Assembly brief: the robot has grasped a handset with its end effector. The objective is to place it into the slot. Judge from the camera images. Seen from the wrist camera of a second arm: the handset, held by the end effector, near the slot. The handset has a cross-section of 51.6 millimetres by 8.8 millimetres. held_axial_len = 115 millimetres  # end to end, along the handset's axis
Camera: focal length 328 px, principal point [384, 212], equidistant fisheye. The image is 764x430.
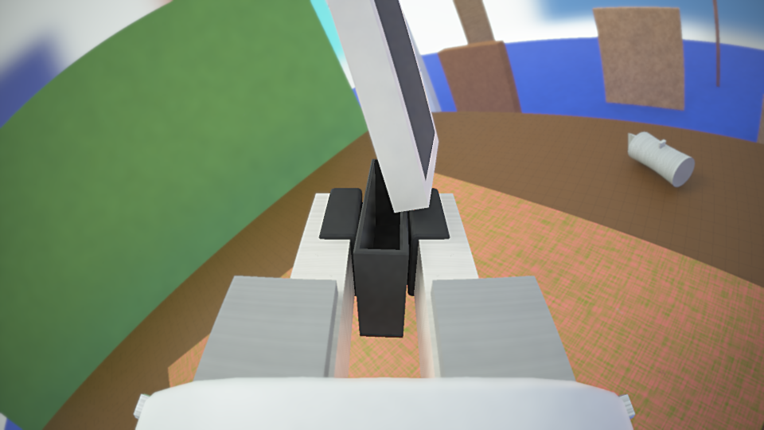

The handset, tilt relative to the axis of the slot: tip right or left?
right
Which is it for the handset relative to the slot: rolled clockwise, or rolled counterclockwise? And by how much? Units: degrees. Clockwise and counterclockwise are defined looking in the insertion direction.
9° clockwise
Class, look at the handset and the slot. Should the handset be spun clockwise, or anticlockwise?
anticlockwise
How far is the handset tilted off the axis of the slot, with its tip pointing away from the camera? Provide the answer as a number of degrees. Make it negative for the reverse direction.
-3
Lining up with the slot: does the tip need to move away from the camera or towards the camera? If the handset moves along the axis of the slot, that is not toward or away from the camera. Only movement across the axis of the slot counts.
towards
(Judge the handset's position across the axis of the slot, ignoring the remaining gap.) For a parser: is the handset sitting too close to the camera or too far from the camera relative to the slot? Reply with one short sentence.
It is too far from the camera.
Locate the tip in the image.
[421, 169]
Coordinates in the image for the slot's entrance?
[385, 194]
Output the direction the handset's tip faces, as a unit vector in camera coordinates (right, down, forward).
[0.28, 0.85, 0.45]
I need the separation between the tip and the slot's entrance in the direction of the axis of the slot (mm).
3.8
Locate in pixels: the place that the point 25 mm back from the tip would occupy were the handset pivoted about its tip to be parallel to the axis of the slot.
[425, 91]
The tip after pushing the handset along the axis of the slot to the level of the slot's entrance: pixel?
[420, 180]
